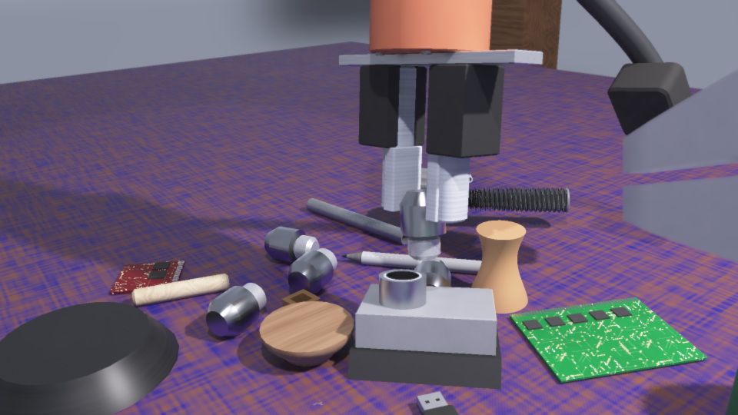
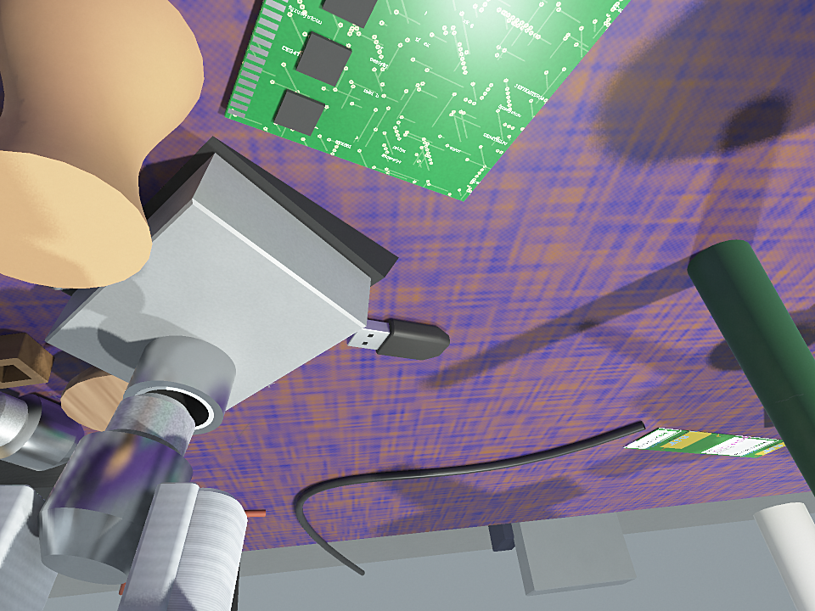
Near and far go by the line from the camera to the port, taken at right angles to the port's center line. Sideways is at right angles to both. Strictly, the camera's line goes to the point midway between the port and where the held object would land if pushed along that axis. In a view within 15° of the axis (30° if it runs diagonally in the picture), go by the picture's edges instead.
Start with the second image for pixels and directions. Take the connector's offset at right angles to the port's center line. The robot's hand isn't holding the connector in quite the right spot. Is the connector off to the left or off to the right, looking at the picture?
It's off to the left.

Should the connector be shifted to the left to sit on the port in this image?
No

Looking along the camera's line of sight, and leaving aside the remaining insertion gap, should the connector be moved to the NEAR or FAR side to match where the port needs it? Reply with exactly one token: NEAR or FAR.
FAR

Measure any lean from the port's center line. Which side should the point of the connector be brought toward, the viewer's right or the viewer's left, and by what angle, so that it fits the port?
The viewer's left, 4°

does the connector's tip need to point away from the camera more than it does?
yes

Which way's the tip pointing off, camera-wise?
Toward the camera.

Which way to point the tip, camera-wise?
Away from the camera.
